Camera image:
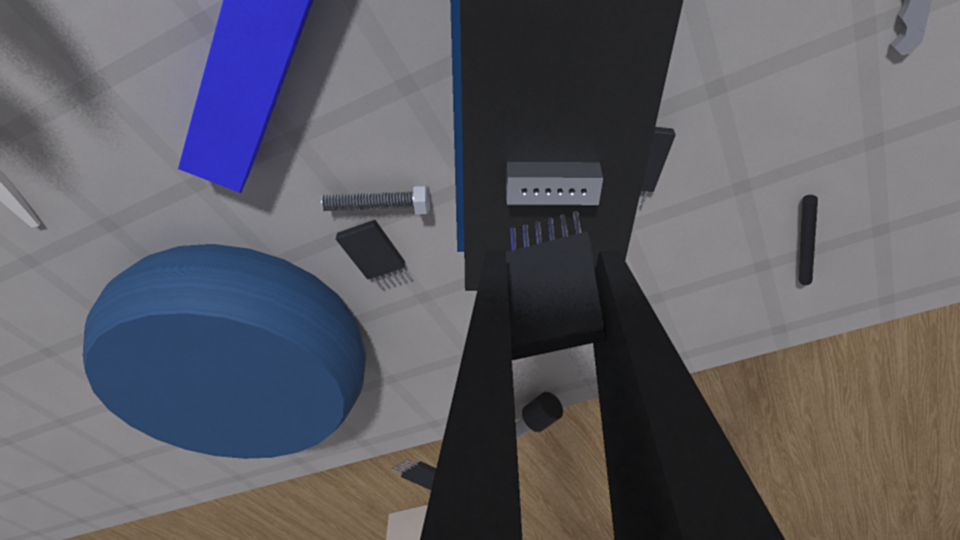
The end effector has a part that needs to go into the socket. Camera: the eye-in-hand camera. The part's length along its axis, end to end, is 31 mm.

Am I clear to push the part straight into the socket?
Not yet. Roll the part 20 degrees clockwise, as seen from its tail end. Shift the part 2.8 mm to the right and 3.0 mm further from the camera. Then push it straight in.

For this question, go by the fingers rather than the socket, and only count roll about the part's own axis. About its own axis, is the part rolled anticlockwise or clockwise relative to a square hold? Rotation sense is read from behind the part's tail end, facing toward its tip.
anticlockwise

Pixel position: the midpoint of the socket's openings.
[554, 191]

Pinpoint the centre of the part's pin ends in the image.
[543, 221]

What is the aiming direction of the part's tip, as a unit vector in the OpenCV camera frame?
[0.00, -0.70, 0.71]

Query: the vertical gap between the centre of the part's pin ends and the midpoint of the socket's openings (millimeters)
12.8

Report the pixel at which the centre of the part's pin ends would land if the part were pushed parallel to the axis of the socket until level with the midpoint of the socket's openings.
[539, 181]

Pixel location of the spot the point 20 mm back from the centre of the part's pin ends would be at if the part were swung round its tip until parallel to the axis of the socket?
[551, 295]
